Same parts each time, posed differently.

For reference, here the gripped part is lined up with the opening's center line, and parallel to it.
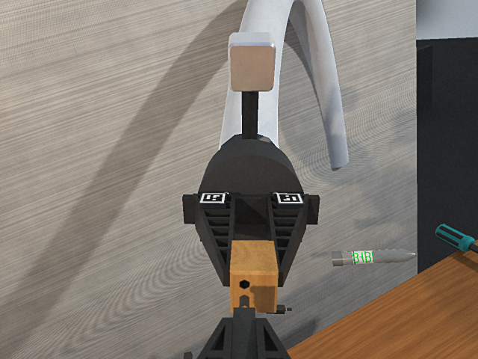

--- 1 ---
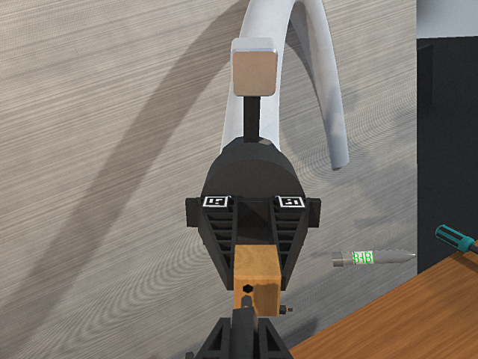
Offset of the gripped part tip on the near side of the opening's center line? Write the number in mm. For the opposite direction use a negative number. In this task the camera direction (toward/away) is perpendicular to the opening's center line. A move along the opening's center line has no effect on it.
3.6
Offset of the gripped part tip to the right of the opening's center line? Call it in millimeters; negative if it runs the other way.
-0.5
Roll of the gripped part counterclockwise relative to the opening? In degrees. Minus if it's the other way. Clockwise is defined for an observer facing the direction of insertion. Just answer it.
13.4
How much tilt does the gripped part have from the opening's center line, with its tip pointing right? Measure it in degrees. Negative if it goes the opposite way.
2.0
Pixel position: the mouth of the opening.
(247, 288)

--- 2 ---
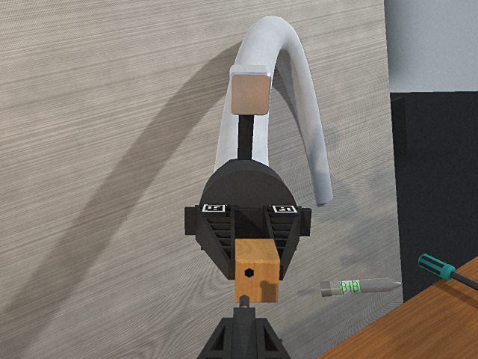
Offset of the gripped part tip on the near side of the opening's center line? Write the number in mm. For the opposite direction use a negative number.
0.9
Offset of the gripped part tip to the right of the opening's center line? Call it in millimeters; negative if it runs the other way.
-3.2
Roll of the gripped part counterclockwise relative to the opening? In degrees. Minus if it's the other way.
1.4
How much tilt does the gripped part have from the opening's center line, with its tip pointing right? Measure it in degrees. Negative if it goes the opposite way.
3.2
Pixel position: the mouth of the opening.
(249, 273)

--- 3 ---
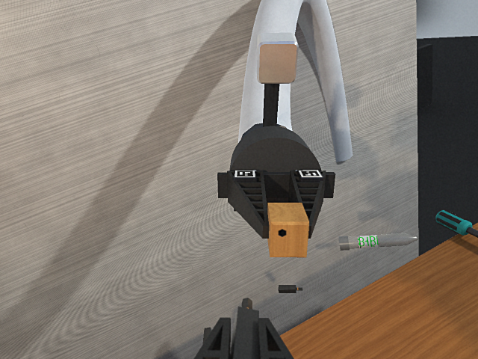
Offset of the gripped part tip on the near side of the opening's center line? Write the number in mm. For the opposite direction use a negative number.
-1.4
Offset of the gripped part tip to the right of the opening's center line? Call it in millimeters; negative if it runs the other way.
-19.8
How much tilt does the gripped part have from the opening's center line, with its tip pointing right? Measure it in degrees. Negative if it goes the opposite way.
1.9
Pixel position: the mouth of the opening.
(282, 233)

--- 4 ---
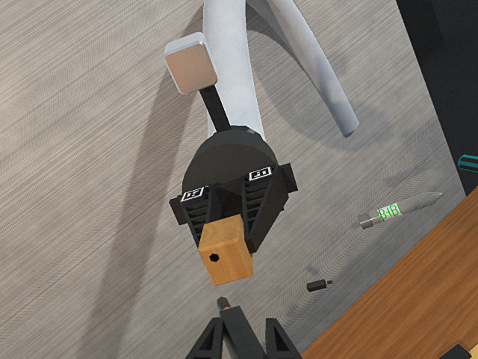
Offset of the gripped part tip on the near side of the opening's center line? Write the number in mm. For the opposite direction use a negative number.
-1.7
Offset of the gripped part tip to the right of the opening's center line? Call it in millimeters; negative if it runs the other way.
5.4
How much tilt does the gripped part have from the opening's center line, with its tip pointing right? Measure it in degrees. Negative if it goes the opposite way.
-21.7
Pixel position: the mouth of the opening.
(214, 257)

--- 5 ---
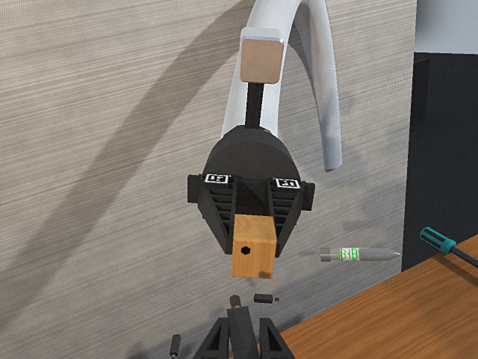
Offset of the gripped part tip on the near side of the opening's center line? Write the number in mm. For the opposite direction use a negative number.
-4.6
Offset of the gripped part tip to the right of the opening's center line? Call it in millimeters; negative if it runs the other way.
-4.5
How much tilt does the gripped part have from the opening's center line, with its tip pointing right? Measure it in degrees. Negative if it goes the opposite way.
-9.3
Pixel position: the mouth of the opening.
(245, 250)

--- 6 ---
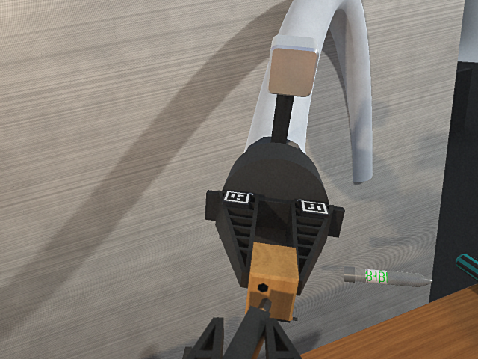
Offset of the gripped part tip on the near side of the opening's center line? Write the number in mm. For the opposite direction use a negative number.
-0.3
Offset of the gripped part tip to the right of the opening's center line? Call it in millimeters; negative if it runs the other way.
2.0
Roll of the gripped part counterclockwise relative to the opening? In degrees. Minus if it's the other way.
-0.1
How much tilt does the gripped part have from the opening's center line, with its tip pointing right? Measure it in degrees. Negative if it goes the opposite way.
15.7
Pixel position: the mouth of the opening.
(262, 288)
